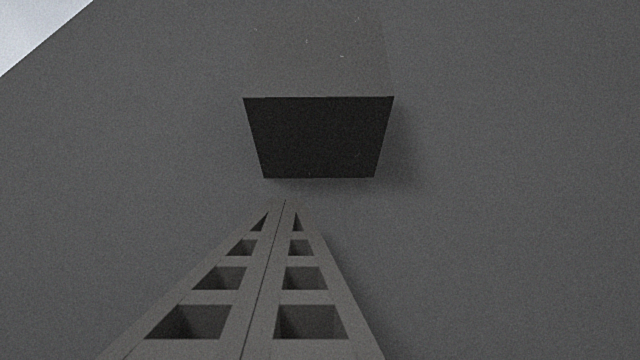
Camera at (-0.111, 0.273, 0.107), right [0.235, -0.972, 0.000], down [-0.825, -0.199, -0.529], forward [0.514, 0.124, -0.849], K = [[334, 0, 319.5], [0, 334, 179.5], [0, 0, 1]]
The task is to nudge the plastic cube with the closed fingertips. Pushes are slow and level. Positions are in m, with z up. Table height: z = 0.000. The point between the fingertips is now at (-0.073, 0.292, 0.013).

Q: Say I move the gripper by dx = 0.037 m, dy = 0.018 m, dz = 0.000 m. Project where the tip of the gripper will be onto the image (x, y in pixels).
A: (269, 123)

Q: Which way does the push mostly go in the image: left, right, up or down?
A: up

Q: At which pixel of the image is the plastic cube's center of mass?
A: (318, 98)

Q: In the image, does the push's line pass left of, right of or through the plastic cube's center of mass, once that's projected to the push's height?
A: Left of it

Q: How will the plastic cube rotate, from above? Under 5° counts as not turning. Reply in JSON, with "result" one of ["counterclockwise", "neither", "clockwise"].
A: {"result": "clockwise"}
